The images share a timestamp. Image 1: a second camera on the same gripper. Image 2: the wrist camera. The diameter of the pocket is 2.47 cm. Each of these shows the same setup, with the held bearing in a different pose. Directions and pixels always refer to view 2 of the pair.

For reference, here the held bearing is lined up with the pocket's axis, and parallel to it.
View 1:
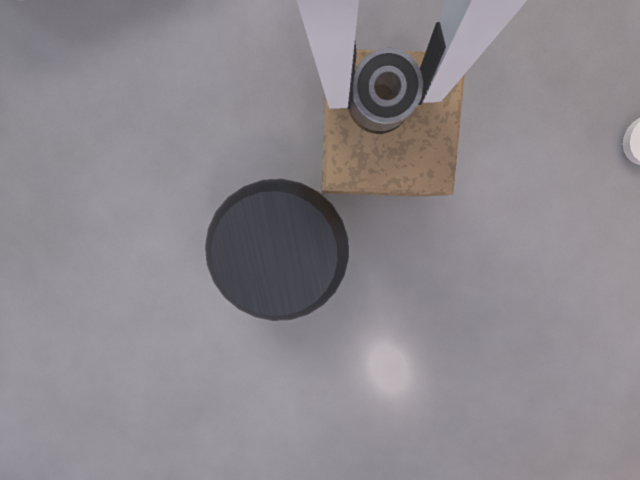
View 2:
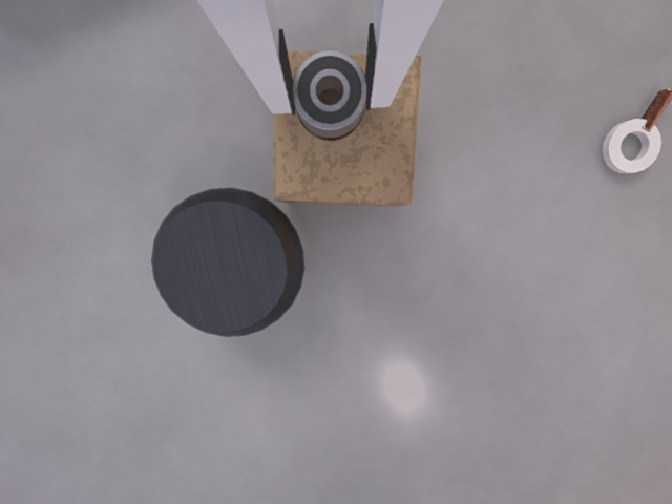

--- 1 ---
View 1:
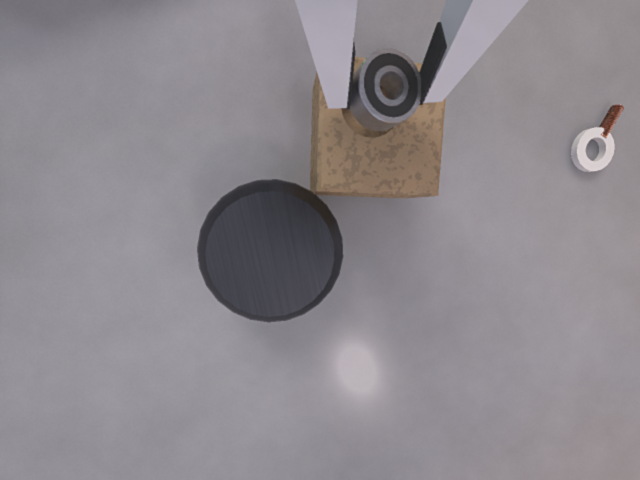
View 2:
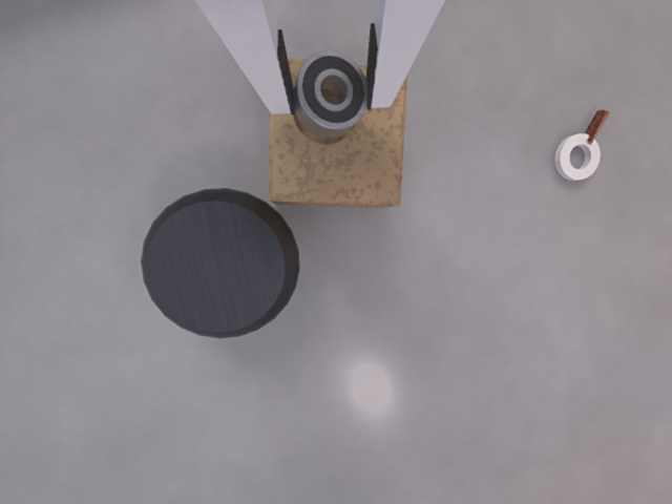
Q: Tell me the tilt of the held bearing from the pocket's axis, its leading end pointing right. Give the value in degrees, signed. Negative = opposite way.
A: -8
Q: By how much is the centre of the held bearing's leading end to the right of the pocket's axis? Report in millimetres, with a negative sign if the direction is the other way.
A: -0.3
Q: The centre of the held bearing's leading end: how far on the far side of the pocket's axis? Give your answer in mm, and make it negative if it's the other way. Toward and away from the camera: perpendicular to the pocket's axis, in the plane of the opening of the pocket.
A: -0.1
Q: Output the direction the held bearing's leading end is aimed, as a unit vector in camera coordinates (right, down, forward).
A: [-0.27, -0.09, 0.96]

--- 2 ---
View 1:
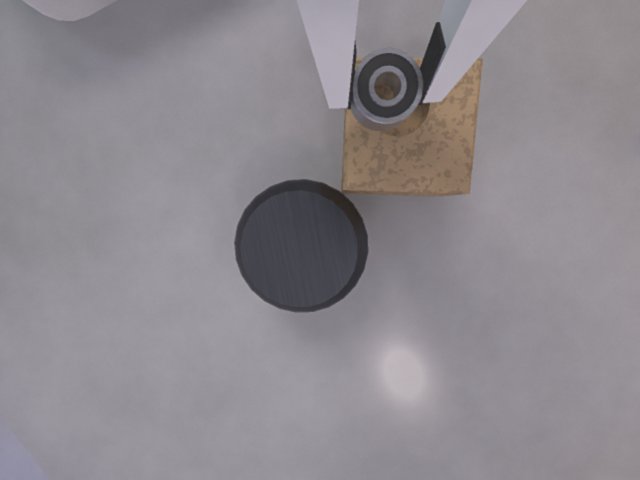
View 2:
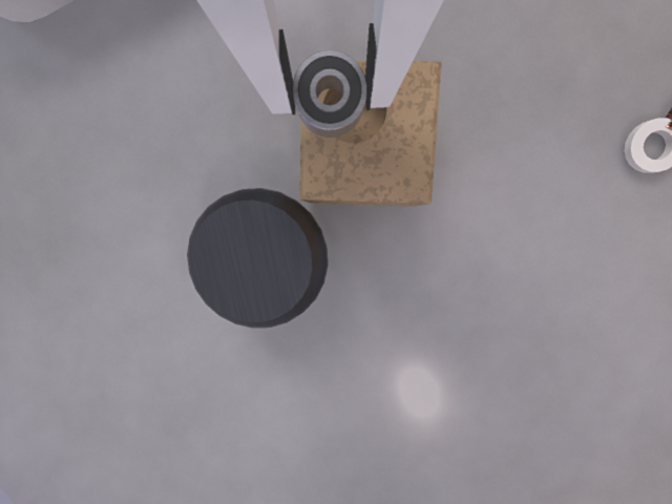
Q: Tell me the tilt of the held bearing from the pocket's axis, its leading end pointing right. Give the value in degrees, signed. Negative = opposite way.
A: -3
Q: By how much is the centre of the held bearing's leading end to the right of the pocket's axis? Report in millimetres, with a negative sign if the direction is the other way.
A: -8.5
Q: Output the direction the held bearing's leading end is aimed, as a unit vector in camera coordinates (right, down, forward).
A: [0.00, -0.13, 0.99]
